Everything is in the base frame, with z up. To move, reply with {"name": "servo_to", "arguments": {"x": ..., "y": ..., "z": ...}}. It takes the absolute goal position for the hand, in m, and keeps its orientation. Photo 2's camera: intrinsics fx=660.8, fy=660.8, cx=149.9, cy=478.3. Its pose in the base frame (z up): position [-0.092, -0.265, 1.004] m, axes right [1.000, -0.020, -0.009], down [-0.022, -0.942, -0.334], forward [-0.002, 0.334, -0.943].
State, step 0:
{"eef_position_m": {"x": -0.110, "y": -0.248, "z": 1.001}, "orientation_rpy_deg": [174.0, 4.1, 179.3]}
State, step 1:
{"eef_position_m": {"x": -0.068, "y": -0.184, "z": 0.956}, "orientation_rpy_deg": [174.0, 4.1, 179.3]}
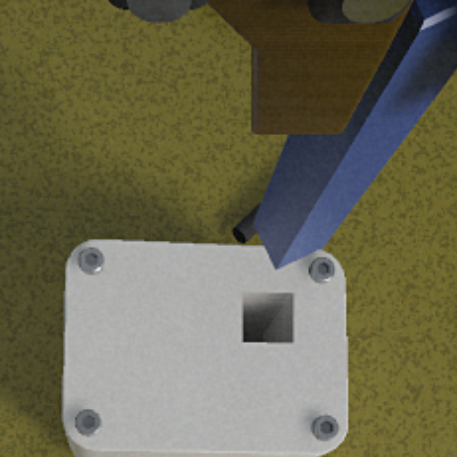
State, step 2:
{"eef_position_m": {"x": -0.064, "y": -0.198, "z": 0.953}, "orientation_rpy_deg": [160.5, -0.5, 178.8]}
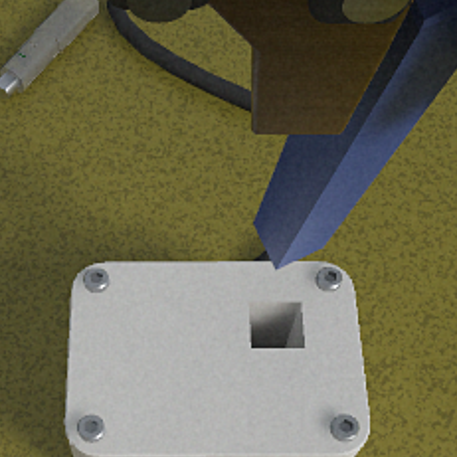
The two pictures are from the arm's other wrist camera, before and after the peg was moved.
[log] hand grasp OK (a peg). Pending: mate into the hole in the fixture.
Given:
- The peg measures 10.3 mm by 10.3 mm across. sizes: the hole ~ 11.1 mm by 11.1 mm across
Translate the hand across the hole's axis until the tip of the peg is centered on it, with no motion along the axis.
{"name": "servo_to", "arguments": {"x": -0.065, "y": -0.210, "z": 0.953}}

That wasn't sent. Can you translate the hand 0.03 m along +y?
{"name": "servo_to", "arguments": {"x": -0.064, "y": -0.168, "z": 0.953}}
